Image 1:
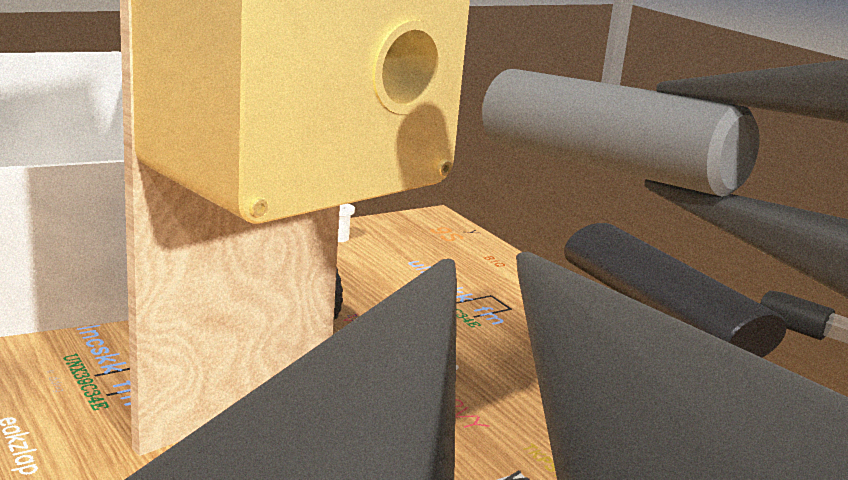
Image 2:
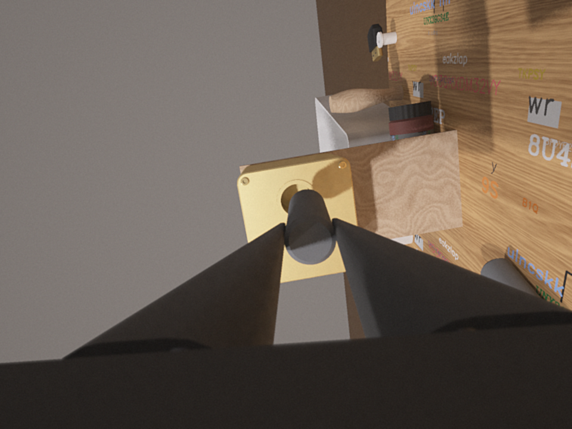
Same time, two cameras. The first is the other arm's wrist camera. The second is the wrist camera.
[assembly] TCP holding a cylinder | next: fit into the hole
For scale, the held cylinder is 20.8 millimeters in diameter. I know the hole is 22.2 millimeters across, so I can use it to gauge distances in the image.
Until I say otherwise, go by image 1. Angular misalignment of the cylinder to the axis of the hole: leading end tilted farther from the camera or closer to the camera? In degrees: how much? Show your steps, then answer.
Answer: If it were straight, the cylinder would be seen about 51° from end-on
It's seen about 49° from end-on
Its rear end leans 51 - 49 = 2° closer to the camera, so its leading end points farther from the camera
=> Farther, 2°
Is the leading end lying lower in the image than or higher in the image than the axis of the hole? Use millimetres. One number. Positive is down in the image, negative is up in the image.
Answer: 2.5
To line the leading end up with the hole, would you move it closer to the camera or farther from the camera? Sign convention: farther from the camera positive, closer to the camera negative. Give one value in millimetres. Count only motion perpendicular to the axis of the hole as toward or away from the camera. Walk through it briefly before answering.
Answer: Leading end at (503, 106), hole at (410, 67)
Gap along the axis ≈ 35.1 mm
Pushed straight in, it lands at (415, 78)
Its miss has a component of 7.2 px farther from the camera
Scale that way ≈ 2.42 px/mm
Offset = 7.2 / 2.42 = 3.0 mm
=> -3.0
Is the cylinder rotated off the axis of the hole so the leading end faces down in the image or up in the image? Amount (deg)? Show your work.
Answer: Leading end at (503, 106)
50 mm back along its center line: (660, 137)
If it were straight, that would be at (657, 156)
The difference has a component of 19.5 px up in the image
At about 4.27 px/mm, that's 19.5 / 4.27 = 4.6 mm
Its rear end leans asin(4.6 / 50) = 5° that way, so its leading end points down in the image
=> Down, 5°
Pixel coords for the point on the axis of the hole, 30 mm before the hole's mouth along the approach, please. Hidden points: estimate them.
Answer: (485, 91)
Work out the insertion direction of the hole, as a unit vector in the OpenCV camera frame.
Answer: [-0.68, -0.32, 0.65]
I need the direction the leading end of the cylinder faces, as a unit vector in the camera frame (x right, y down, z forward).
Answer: [-0.69, -0.23, 0.68]
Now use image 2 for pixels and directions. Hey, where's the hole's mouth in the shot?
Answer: (297, 200)
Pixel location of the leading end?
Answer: (307, 206)
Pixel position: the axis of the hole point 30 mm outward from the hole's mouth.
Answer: (301, 208)
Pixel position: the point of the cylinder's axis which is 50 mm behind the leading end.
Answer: (309, 228)
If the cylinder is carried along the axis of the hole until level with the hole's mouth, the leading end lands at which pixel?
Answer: (301, 196)
